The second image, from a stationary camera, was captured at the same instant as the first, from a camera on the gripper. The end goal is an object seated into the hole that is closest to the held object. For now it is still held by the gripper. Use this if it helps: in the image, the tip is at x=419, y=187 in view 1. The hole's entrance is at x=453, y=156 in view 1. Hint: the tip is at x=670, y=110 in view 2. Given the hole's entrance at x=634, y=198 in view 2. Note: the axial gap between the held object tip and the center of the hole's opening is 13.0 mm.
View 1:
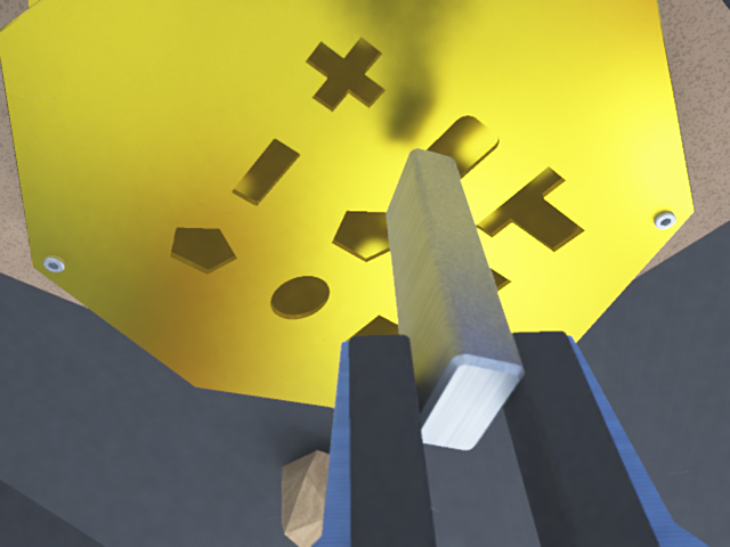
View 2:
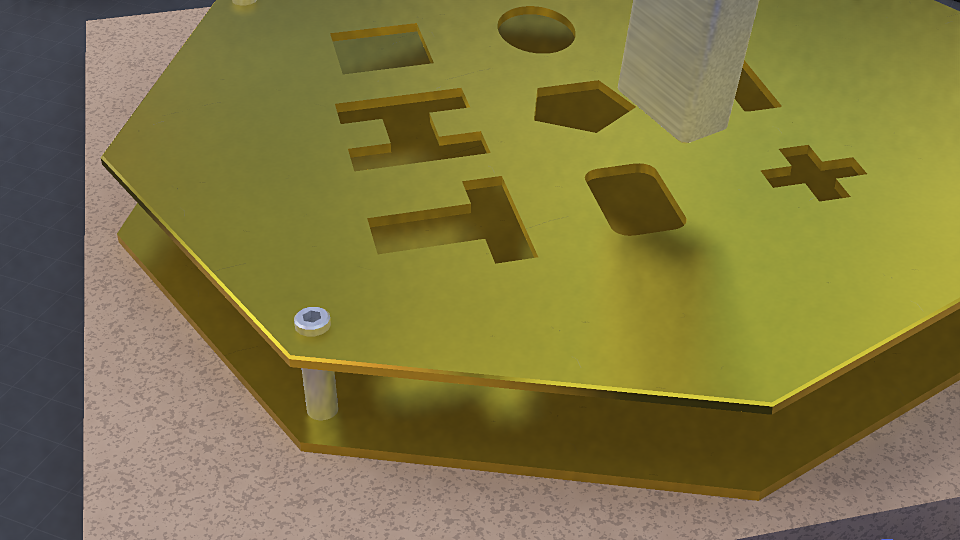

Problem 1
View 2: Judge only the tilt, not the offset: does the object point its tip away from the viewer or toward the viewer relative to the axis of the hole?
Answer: Away
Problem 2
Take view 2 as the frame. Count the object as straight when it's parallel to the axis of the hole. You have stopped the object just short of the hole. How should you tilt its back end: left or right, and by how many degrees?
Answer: Left, 6°
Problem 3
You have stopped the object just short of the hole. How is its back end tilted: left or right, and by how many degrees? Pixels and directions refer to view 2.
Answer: Right, 6°
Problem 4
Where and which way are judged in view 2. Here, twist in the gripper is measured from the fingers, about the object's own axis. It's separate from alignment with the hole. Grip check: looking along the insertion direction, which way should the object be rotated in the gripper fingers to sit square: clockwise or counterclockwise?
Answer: Counterclockwise
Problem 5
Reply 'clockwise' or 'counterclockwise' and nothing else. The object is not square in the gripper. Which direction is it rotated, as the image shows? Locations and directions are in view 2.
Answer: clockwise
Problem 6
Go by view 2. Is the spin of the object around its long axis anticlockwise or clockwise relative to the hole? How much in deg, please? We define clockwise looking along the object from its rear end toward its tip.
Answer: 21 degrees anticlockwise
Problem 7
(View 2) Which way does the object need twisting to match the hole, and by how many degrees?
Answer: Clockwise, 21°
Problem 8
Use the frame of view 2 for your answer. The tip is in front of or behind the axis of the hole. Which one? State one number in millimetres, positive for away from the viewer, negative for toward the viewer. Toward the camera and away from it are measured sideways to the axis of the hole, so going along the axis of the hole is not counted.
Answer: 7.9
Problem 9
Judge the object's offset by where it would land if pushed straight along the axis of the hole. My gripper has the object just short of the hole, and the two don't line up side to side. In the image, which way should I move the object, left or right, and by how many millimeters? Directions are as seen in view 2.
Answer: Left, 5.2 mm
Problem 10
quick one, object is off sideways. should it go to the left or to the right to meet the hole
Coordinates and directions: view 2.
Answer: to the left
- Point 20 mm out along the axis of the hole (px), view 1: x=464, y=208
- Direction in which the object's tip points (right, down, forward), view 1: [-0.03, -0.61, 0.79]
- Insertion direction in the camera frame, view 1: [-0.01, -0.71, 0.70]
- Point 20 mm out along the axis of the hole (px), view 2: x=640, y=95
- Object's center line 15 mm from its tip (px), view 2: x=687, y=35
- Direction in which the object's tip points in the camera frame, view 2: [-0.08, 0.74, 0.67]
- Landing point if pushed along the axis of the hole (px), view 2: x=666, y=175
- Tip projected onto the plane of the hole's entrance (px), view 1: x=415, y=154
